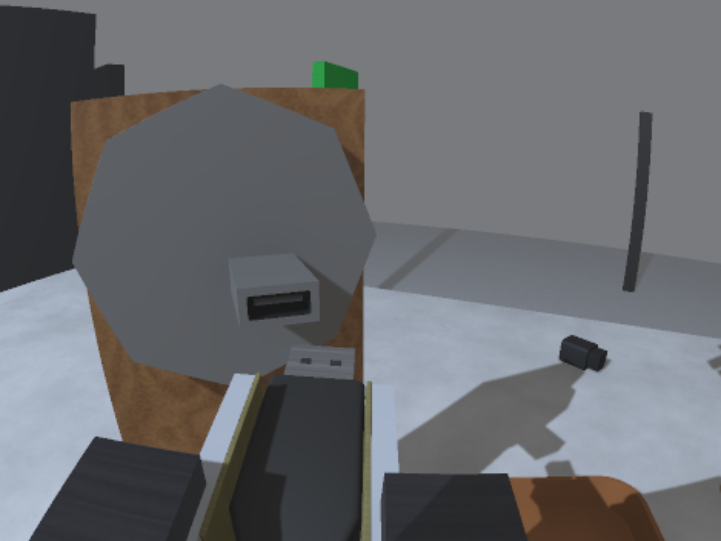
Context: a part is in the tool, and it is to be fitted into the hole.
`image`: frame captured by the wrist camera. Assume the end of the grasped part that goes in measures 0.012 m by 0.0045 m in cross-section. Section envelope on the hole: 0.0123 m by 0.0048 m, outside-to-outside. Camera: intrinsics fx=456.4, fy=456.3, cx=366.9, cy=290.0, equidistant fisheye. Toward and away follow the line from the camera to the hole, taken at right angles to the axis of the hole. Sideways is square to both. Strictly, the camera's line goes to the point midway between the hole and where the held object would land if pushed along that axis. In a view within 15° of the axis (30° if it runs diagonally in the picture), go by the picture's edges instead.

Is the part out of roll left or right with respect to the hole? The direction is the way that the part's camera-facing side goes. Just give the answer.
right
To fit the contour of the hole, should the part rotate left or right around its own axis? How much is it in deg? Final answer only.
left, 2°
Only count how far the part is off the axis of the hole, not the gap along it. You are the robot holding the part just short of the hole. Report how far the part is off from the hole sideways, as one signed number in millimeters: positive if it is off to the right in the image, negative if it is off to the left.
+2.5 mm
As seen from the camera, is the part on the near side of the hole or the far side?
far
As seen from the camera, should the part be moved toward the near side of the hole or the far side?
near
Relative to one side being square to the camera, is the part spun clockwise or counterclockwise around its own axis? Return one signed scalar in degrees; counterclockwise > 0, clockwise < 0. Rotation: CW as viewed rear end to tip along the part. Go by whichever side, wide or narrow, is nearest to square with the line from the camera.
7
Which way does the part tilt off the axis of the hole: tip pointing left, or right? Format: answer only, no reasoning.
right
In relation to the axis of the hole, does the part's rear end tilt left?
yes
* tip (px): (323, 355)
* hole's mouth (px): (279, 305)
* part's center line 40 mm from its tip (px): (294, 528)
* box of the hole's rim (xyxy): [246, 290, 311, 321]
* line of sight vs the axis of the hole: 21°
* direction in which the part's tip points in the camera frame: [0.01, -0.41, 0.91]
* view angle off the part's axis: 33°
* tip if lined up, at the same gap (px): (284, 314)
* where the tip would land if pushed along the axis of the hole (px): (317, 345)
